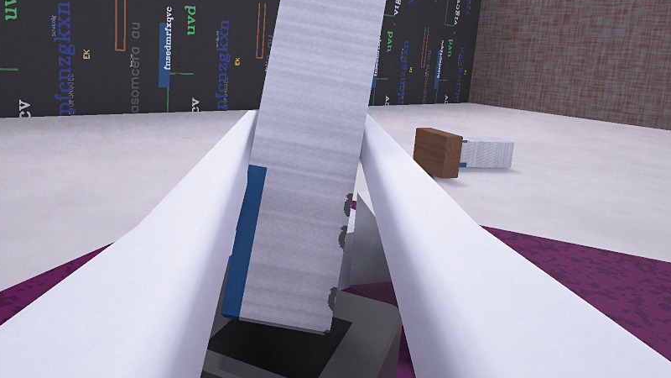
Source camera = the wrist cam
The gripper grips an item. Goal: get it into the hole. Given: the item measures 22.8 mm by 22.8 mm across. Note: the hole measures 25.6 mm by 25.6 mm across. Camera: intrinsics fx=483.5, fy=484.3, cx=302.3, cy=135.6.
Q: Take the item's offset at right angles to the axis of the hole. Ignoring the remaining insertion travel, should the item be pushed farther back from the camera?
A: No.
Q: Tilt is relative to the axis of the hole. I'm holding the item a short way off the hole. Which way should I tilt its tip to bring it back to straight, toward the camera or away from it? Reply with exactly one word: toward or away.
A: away
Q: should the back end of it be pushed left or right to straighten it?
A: left
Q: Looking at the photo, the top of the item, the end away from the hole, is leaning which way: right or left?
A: right
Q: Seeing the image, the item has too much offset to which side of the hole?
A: The left
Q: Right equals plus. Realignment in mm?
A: 1.7 mm
